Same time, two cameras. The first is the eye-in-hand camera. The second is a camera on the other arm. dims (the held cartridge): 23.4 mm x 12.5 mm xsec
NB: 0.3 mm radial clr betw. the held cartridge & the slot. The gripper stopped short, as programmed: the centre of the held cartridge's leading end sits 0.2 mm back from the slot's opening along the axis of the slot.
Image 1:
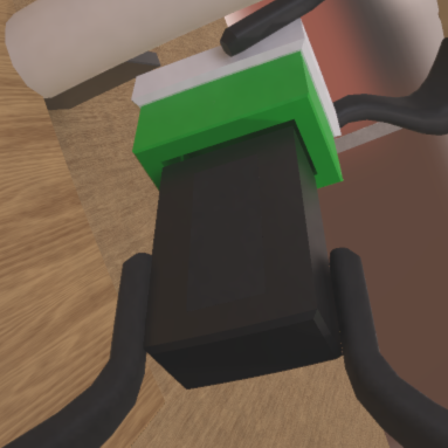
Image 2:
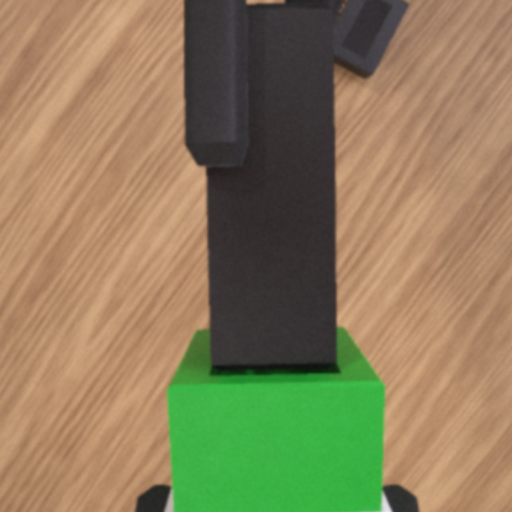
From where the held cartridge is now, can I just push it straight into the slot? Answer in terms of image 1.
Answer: Yes. It's lined up and straight, so push it straight in.

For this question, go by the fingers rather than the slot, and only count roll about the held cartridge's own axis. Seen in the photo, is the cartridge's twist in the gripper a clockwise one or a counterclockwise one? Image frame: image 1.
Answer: It's a counterclockwise twist.
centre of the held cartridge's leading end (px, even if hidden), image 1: [239, 170]
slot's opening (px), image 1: [240, 168]
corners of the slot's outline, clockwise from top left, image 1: [160, 162], [294, 118], [317, 174], [193, 211]
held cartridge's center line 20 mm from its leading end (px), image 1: [241, 259]
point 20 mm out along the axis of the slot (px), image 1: [242, 258]
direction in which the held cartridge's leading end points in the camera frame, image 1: [-0.03, -0.62, 0.79]
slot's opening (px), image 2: [272, 350]
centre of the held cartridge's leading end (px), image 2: [271, 348]
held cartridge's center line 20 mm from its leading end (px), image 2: [269, 174]
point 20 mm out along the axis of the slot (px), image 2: [270, 175]
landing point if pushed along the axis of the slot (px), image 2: [271, 350]
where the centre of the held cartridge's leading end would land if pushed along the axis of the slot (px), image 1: [239, 169]

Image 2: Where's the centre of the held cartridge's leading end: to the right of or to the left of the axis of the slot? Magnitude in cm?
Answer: 0.0 cm
